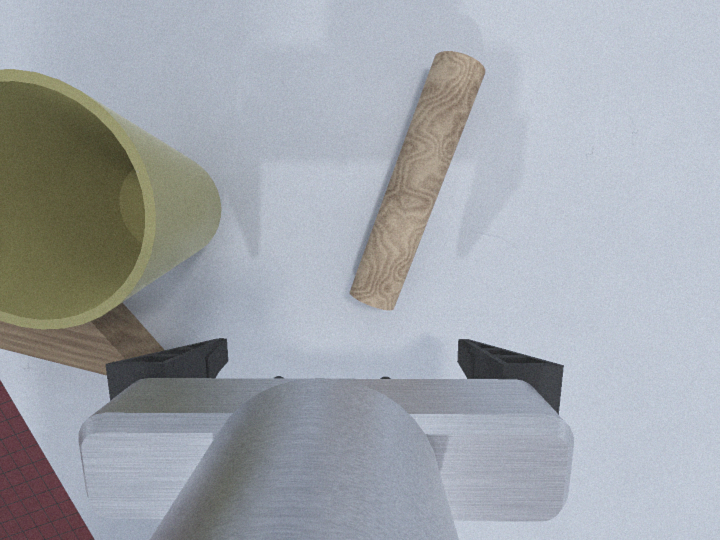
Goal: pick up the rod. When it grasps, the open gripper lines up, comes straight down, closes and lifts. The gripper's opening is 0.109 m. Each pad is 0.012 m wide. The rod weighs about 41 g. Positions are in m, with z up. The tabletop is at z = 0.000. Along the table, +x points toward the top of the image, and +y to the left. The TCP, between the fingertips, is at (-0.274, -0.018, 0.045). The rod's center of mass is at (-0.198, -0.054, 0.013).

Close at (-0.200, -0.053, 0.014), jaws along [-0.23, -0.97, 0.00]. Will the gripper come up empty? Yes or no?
No
